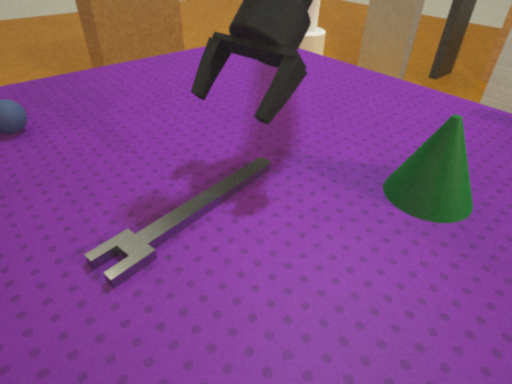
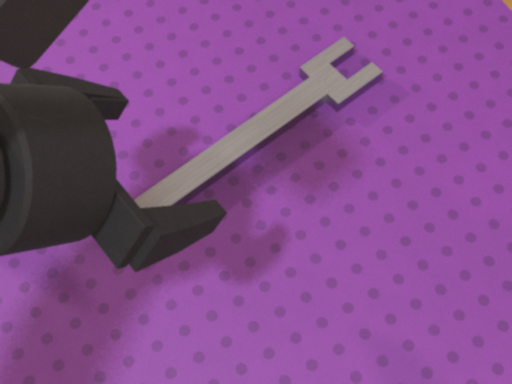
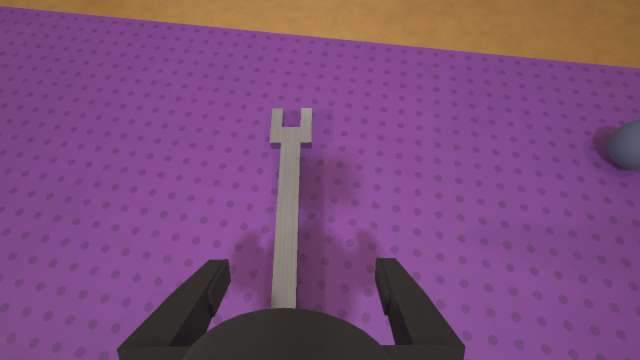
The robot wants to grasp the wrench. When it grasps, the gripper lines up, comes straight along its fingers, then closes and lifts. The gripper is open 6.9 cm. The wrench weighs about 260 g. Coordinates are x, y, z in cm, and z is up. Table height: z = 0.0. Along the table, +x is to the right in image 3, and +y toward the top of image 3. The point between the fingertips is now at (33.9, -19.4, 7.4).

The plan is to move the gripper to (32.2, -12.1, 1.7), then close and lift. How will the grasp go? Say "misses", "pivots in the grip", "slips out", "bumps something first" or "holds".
misses

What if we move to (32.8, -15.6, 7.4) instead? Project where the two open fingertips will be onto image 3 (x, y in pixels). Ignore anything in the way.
(219, 196) and (348, 195)

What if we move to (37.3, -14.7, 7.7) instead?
(304, 179) and (433, 178)

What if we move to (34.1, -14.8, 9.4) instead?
(235, 165) and (377, 164)

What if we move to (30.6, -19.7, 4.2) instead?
(187, 287) and (308, 286)
